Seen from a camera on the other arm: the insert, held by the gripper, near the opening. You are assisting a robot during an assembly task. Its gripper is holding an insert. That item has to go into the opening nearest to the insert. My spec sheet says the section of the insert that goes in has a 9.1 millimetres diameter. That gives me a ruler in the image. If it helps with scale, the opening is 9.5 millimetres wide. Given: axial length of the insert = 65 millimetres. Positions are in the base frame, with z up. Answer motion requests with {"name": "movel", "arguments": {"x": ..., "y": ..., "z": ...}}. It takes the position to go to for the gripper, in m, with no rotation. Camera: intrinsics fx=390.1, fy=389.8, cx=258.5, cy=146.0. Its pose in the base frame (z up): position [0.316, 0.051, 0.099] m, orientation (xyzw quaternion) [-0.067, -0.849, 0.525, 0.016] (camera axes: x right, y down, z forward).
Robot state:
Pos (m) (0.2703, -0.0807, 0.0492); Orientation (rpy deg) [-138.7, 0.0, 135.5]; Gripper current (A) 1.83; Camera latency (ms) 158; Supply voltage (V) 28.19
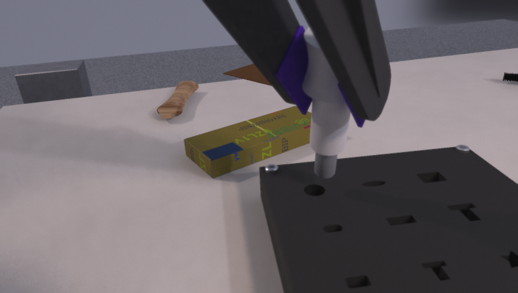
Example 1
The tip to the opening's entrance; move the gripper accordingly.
{"name": "movel", "arguments": {"x": 0.2745, "y": -0.0809, "z": 0.0398}}
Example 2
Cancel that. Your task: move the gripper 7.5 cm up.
{"name": "movel", "arguments": {"x": 0.2703, "y": -0.0807, "z": 0.1242}}
